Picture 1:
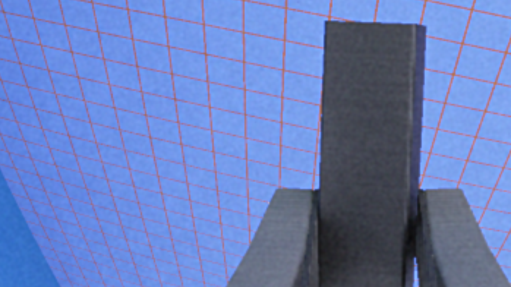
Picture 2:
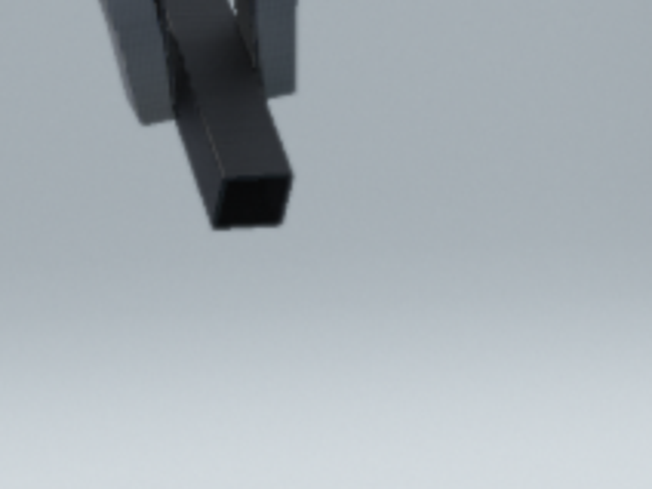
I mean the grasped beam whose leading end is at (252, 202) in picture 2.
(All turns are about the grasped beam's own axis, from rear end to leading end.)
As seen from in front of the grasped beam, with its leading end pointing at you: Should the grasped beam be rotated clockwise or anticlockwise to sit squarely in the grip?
Anticlockwise
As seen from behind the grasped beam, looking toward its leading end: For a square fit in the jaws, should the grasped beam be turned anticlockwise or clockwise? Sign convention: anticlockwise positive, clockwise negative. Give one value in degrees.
-11
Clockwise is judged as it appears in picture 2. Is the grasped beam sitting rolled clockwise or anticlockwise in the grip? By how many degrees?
Clockwise, 11°
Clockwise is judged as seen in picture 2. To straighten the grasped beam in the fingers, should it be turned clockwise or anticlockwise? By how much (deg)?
Anticlockwise, 11°
